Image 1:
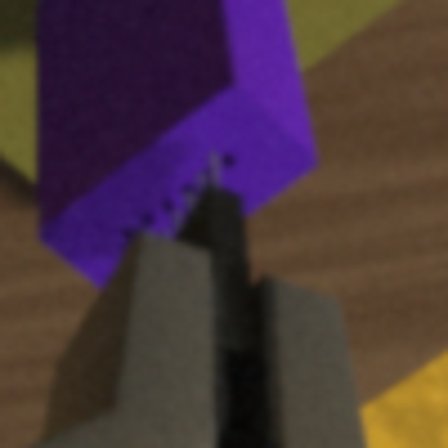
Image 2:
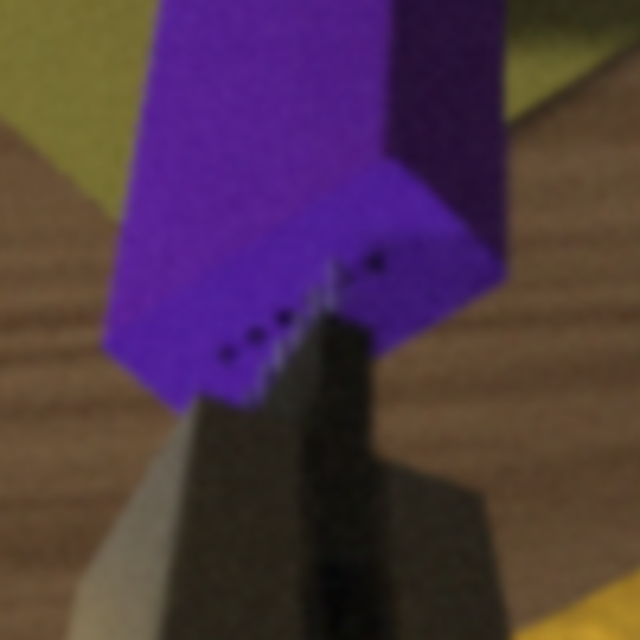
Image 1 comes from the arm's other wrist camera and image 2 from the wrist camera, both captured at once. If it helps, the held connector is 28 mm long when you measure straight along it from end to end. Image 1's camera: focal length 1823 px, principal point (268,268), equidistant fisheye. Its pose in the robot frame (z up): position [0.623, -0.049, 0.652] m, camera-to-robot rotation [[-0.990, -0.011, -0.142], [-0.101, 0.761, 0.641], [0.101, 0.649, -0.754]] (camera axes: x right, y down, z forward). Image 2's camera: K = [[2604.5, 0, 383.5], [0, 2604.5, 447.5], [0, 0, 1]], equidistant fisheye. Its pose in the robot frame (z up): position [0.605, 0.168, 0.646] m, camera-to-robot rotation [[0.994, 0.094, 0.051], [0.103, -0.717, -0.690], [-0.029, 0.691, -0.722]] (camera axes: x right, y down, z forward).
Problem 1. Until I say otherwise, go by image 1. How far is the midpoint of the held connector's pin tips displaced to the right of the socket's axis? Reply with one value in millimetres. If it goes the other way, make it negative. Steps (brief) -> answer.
Tip at (182,203), socket at (175,199)
Gap along the axis ≈ 1.3 mm
Pushed straight in, it lands at (181,195)
Its miss has a component of 6.1 px to the right
Scale that way ≈ 10.6 px/mm
Offset = 6.1 / 10.6 = 0.6 mm
Final answer: 0.6
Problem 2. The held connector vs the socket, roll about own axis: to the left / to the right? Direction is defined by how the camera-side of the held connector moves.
Left
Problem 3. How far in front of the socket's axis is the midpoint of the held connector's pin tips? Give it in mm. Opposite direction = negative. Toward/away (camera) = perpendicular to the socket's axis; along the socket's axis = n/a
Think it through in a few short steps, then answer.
Image 1: tip at (182,203), socket at (175,199)
Image 2: tip at (292,328), socket at (302,310)
Let g be the gap along the axis, d the offset away from image 1's camera, and s the offset to the right in image 1
s ≈ 0.6 mm
In image 1 it looks 0.5 mm out along the axis: 0.62 g + 0.78 d = 0.5
In image 2 it looks 1.2 mm out along the axis: 0.65 g - 0.75 d + 0.1 s = 1.2
Solving: g = 1.3 mm, d = -0.4 mm
Final answer: 0.4
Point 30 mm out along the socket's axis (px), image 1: (198,425)
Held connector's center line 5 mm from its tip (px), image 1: (184,237)
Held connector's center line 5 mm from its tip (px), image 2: (290,380)
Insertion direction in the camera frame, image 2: [0.03, -0.69, 0.72]
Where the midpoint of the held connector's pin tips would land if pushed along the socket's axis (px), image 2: (293,315)
